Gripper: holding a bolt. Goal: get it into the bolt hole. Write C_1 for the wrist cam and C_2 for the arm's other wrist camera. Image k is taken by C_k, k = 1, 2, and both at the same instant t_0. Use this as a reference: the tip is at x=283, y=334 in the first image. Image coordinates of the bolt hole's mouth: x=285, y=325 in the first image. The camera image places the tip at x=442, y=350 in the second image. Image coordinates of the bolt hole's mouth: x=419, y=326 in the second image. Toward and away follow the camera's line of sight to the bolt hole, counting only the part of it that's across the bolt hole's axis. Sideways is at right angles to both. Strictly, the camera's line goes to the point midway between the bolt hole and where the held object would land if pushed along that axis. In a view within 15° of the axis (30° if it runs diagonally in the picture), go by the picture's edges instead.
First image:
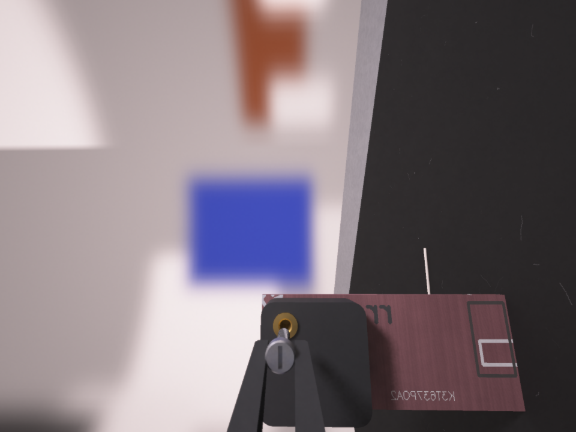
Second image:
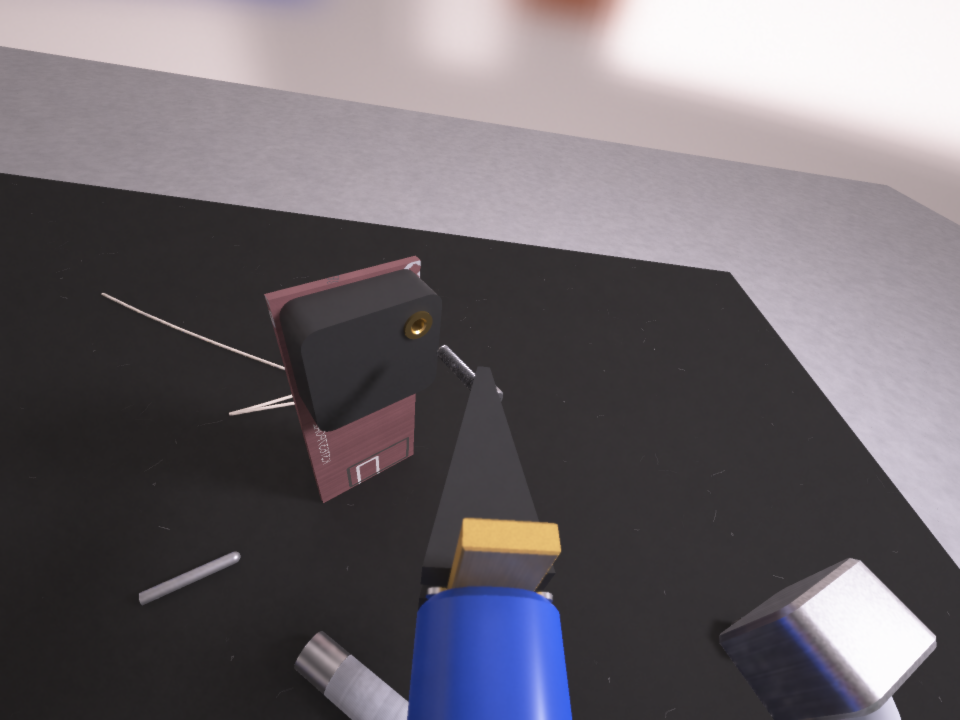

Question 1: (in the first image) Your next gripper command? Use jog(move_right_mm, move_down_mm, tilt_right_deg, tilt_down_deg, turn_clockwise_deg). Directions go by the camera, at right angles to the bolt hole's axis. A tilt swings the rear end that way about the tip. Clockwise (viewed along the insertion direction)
jog(0.1, -0.1, 0, 0, 0)
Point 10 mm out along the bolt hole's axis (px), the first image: x=284, y=330
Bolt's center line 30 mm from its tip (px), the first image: x=280, y=353
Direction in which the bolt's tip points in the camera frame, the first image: [0.02, 0.22, 0.98]
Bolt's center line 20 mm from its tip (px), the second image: x=470, y=380
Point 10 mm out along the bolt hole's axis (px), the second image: x=431, y=339
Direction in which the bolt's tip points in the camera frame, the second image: [-0.61, -0.60, 0.51]
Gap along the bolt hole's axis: 18 mm
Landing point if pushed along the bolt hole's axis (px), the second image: x=418, y=326
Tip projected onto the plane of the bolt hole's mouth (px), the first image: x=285, y=326
